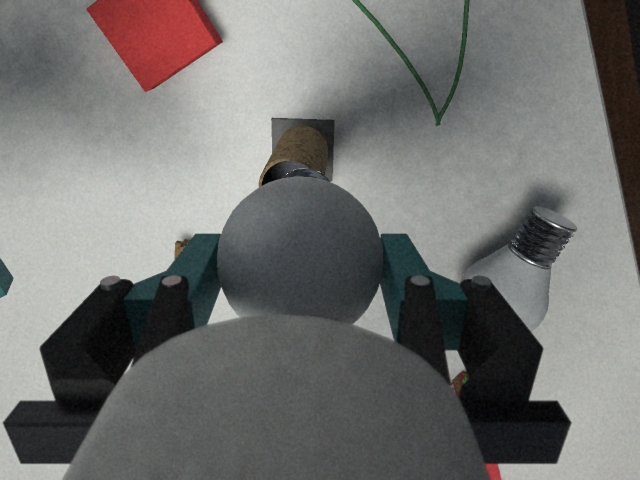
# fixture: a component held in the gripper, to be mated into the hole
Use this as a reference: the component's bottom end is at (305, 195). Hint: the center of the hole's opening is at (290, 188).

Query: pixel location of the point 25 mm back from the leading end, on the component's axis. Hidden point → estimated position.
(303, 218)
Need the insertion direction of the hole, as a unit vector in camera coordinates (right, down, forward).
[0.06, -0.47, 0.88]
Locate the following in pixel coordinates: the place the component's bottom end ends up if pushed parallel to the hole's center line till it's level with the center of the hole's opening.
(307, 183)
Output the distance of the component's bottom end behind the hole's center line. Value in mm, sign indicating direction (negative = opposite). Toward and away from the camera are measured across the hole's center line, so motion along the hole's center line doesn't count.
-5
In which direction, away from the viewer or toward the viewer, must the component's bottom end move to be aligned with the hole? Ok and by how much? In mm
away, 5 mm
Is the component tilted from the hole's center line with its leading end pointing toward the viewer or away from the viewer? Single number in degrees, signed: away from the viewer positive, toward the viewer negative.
+3
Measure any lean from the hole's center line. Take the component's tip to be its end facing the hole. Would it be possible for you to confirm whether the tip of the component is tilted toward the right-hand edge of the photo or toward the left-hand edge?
It is tilted toward the left-hand edge.
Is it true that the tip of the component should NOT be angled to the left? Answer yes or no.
yes
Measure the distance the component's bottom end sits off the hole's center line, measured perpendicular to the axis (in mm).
9 mm
